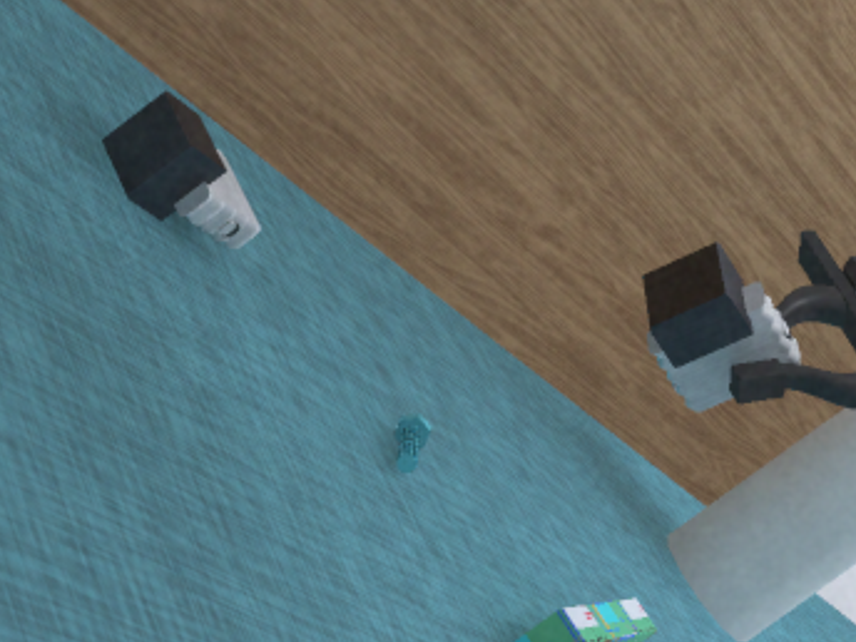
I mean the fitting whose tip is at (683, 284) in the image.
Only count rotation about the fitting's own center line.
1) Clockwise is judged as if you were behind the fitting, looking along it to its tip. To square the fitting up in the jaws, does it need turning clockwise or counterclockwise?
Clockwise
